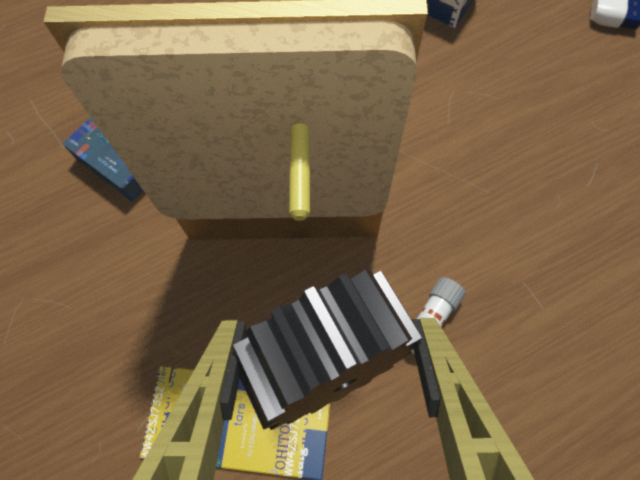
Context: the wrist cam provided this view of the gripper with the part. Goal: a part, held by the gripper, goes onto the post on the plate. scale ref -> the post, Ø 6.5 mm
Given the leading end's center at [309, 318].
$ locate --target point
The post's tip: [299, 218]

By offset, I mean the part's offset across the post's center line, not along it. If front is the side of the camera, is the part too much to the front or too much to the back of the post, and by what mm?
Too much to the front, 12 mm.
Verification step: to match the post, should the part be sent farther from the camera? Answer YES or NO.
YES
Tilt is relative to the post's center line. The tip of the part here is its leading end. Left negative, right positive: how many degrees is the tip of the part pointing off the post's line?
-27°
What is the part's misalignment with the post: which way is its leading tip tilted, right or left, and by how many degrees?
Left, 27 degrees
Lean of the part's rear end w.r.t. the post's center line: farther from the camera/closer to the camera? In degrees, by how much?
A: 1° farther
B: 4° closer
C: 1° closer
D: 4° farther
B
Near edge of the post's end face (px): [299, 215]
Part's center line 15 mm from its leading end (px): [336, 369]
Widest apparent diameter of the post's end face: 12 px
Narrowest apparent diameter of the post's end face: 5 px
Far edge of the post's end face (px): [299, 220]
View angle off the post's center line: 66°
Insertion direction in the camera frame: [-0.01, -0.93, 0.37]
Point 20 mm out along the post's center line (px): [299, 280]
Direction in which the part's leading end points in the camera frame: [-0.47, -0.80, 0.37]
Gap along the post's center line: 34 mm
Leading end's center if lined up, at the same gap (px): [299, 328]
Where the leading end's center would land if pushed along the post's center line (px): [309, 201]
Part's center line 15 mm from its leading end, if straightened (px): [309, 376]
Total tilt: 27°
